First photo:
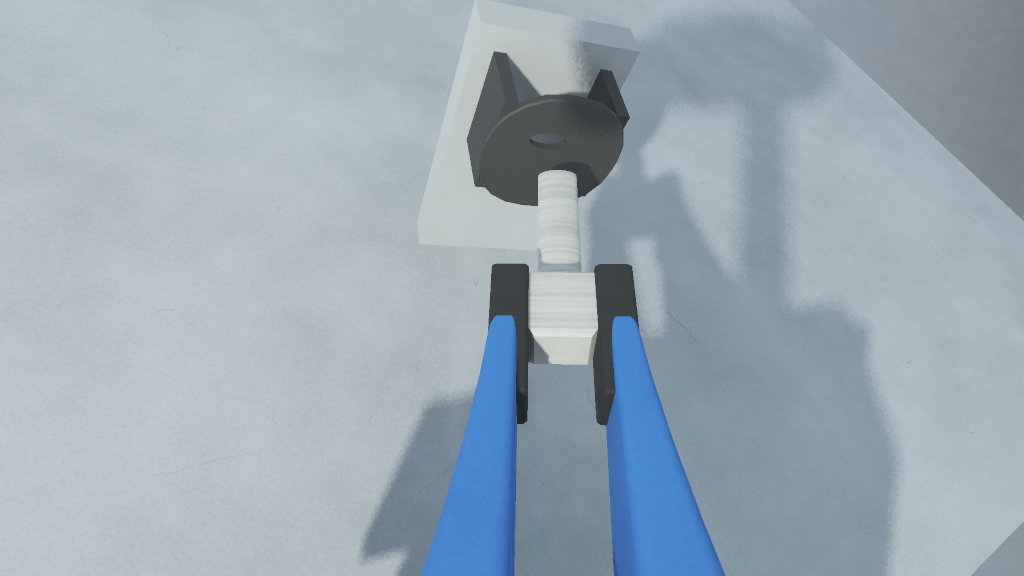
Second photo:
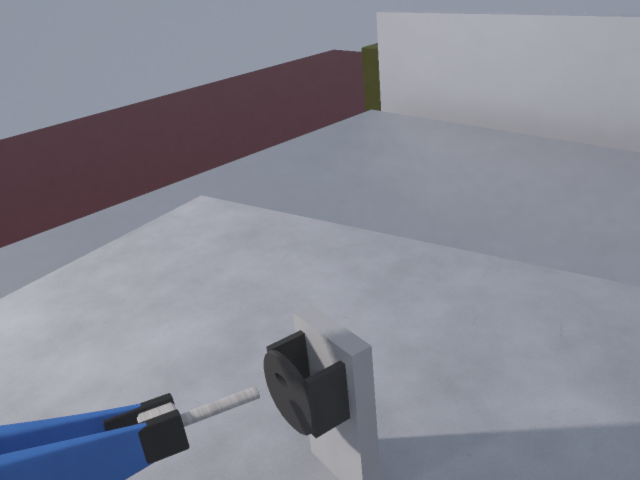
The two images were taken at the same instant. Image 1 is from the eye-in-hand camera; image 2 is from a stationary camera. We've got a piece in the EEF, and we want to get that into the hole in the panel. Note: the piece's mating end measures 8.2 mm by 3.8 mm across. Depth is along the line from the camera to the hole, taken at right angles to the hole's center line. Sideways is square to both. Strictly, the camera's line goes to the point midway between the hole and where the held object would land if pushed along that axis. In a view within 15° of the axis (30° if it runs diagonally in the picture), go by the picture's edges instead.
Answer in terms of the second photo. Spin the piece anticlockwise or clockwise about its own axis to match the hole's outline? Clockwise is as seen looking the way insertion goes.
Clockwise

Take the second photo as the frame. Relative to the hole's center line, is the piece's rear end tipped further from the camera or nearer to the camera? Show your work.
If it were straight, the piece would be seen about 72° from end-on
It's seen about 80° from end-on
Its rear end leans 80 - 72 = 8° further from the camera, so its tip points nearer to the camera
So: Further

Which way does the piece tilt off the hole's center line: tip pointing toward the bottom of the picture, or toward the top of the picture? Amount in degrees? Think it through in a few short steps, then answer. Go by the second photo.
Tip at [257, 392]
20 mm back along its center line: [204, 412]
If it were straight, that would be at [208, 417]
The difference has a component of 6.8 px toward the top of the picture
At about 2.85 px/mm, that's 6.8 / 2.85 = 2.4 mm
Its rear end leans asin(2.4 / 20) = 7° that way, so its tip points toward the bottom of the picture
So: Down, 7 deg

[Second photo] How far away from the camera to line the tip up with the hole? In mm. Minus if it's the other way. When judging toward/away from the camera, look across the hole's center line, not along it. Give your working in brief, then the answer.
The second photo: tip at [257, 392], hole at [281, 380]
The first photo: tip at [557, 176], hole at [548, 141]
Let g be the gap along the axis, d the offset away from the second photo's camera, and s the offset downward in the second photo
s ≈ -0.1 mm
In the second photo it looks 9.9 mm out along the axis: 0.94 g + 0.35 d = 9.9
In the first photo it looks -0.1 mm across the axis (right is positive): -0.98 d + 0.19 s = -0.1
Solving: g = 10.5 mm, d = 0.1 mm
So: -0.1

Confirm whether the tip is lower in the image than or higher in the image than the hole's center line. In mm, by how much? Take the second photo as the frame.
Higher, 0.1 mm

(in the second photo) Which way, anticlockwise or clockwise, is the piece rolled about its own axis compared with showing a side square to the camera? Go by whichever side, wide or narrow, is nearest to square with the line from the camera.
Clockwise
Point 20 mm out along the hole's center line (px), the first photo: [567, 210]
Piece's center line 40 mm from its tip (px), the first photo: [561, 338]
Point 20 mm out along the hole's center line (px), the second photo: [234, 404]
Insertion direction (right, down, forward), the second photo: [0.81, -0.33, 0.49]
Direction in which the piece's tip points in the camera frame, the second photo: [0.90, -0.27, 0.33]
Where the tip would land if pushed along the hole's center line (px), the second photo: [281, 379]
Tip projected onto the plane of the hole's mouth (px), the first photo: [547, 141]

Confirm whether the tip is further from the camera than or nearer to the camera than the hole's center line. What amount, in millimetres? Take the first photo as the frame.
Nearer, 0.1 mm
